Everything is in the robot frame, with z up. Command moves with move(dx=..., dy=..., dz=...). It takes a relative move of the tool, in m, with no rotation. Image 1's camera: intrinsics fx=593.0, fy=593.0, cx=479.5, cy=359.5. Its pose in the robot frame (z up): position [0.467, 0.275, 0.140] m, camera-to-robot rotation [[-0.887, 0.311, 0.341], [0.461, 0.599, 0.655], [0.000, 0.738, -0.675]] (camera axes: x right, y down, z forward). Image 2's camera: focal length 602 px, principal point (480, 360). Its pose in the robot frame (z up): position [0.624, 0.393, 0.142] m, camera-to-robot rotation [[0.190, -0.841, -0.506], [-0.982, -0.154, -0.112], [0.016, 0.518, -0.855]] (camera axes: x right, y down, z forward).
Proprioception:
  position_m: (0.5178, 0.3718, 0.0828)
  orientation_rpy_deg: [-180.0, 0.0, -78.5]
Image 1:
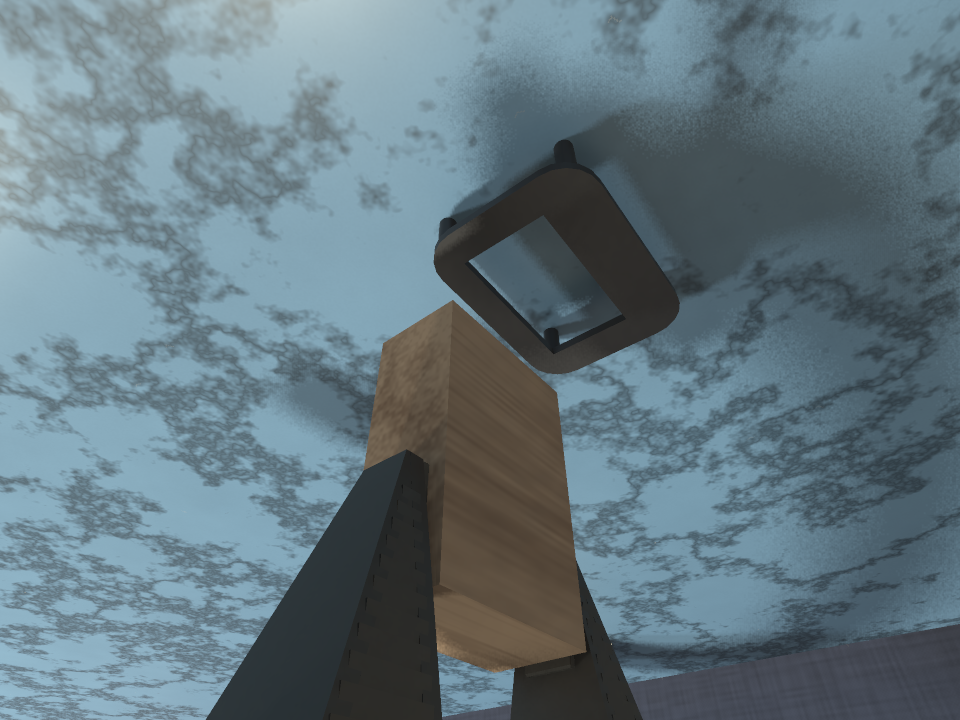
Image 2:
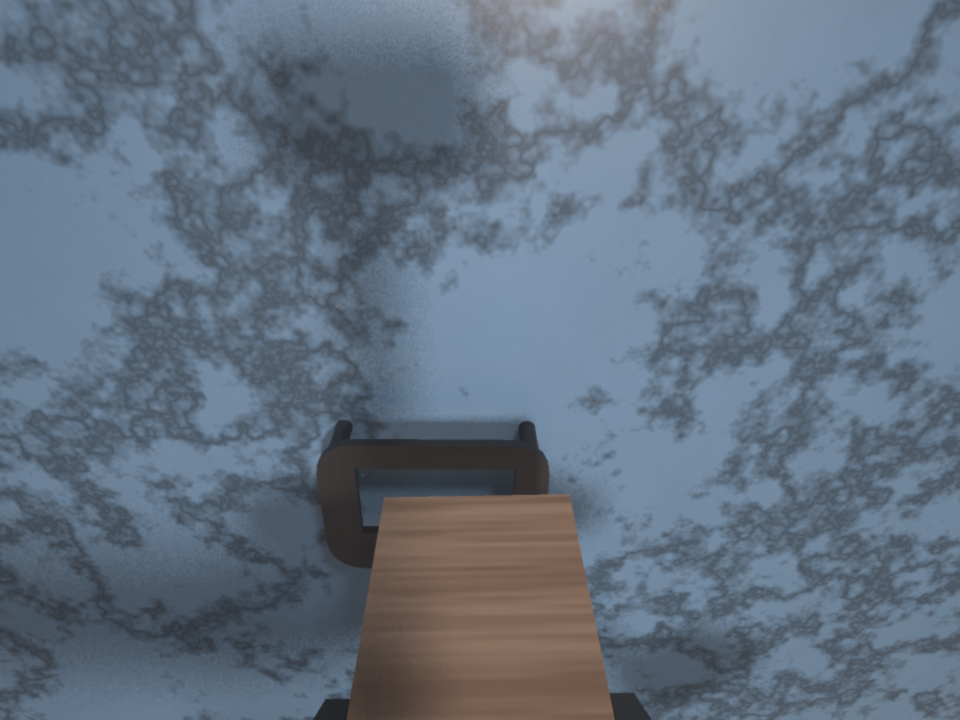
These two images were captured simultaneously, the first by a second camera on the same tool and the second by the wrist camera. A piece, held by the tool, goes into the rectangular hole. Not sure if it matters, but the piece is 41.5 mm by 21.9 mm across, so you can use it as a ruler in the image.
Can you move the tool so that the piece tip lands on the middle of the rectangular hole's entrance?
move(dx=-0.0191, dy=0.0080, dz=-0.0268)

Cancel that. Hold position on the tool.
move(dx=0.0000, dy=0.0000, dz=0.0000)
